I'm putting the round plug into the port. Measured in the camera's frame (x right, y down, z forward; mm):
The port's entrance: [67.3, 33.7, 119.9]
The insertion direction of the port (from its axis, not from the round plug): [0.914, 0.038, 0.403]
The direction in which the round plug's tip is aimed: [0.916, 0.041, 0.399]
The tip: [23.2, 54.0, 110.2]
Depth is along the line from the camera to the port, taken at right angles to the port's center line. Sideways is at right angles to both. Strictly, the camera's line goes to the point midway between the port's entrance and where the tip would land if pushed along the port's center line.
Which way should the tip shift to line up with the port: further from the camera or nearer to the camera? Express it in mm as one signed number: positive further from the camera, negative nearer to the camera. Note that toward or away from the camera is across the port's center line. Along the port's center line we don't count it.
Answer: -17.3

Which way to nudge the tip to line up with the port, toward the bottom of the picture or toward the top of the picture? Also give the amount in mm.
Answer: up, 16.2 mm

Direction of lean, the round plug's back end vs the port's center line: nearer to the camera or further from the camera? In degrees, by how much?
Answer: further, 0.2°

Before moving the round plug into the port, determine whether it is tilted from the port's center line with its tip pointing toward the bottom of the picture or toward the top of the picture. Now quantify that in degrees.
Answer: down, 0.3°
